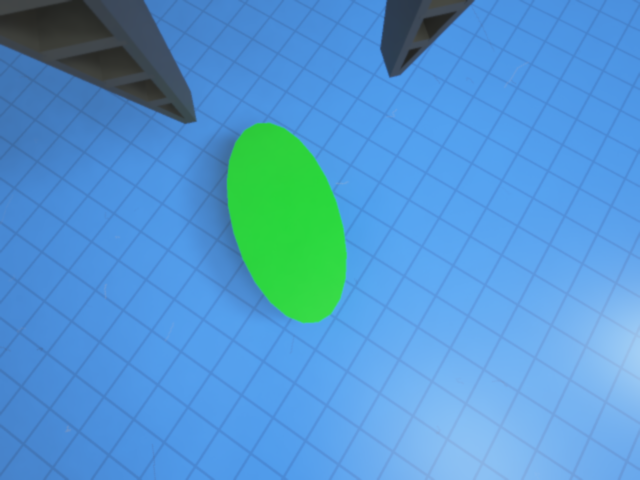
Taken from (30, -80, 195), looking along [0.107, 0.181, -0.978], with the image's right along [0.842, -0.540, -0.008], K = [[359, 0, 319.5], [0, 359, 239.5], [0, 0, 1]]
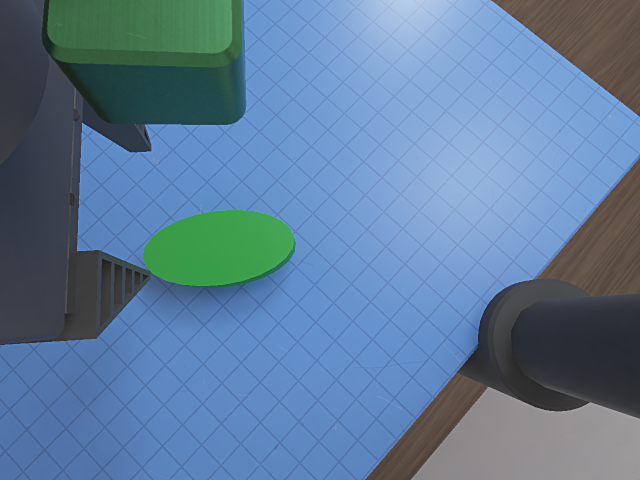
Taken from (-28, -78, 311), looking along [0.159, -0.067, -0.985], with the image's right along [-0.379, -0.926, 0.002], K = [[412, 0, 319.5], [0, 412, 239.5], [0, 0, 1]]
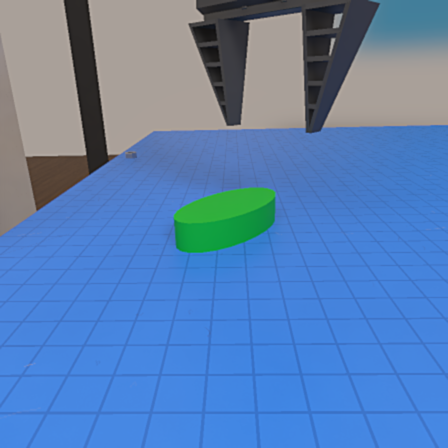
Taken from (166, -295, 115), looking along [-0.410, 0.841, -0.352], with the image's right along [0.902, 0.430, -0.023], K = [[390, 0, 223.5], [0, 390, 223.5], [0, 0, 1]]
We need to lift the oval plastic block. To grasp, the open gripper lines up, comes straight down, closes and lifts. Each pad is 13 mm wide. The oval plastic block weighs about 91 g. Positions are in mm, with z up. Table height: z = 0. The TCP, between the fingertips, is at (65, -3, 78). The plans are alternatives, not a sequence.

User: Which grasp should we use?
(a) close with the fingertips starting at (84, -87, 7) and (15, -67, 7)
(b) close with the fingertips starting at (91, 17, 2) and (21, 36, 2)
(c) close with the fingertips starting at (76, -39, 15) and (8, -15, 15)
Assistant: (c)

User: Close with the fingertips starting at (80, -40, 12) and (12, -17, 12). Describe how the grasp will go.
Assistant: It's held firmly, and lifts cleanly.

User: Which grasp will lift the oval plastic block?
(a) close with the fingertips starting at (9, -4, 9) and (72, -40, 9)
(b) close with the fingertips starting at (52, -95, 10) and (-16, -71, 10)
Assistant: (a)

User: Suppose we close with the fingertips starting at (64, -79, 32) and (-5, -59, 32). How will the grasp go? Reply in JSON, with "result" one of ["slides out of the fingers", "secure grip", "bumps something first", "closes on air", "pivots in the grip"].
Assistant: {"result": "closes on air"}

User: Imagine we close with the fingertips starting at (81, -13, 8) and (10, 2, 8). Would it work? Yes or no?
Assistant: Yes

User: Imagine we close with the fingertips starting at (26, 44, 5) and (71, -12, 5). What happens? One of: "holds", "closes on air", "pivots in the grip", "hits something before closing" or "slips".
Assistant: hits something before closing

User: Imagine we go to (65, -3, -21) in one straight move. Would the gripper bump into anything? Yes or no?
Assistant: Yes
